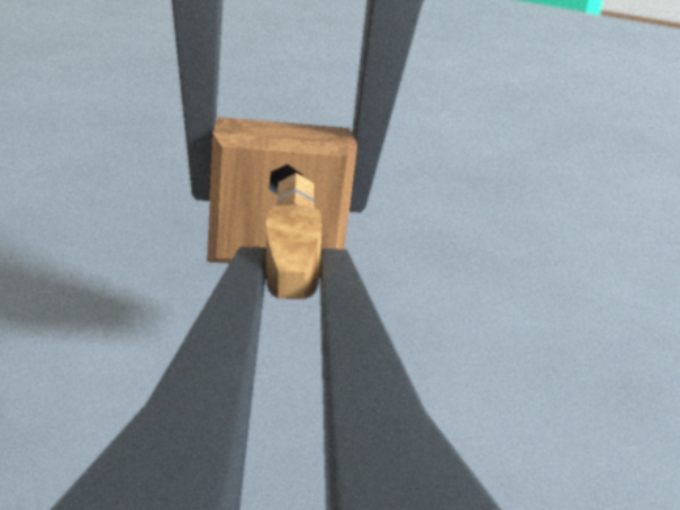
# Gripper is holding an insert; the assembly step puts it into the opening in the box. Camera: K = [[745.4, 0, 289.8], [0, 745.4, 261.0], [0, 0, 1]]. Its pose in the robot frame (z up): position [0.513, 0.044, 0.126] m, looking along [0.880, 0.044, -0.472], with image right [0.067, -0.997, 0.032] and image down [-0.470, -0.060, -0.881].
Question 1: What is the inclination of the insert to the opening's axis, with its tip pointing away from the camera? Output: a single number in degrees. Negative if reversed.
-2
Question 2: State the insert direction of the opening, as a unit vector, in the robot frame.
[0.99, 0.09, -0.10]
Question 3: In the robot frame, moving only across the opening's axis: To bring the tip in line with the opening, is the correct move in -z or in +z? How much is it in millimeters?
-z, 2 mm
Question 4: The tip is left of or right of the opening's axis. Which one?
right
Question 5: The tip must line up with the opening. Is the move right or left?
left
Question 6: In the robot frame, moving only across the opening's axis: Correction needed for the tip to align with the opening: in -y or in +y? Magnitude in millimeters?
+y, 2 mm
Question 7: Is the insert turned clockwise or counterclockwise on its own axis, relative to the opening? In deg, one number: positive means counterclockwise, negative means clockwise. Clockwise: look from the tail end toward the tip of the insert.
+4
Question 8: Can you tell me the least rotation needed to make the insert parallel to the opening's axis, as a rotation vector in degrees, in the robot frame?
[0, 2, 3]
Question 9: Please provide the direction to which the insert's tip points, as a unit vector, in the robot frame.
[1.00, 0.04, -0.06]
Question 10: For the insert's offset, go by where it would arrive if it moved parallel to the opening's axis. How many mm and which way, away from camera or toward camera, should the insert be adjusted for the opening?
1 mm away from the camera.
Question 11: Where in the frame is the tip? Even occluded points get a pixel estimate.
(295, 191)
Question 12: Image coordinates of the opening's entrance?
(285, 181)
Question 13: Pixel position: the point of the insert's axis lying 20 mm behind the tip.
(294, 227)
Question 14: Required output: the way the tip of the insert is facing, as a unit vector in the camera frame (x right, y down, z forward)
[0.02, -0.42, 0.91]
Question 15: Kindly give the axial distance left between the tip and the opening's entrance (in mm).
13 mm
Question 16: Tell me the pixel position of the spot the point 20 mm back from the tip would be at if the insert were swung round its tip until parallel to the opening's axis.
(299, 223)
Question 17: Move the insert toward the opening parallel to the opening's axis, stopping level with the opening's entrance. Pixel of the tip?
(294, 174)
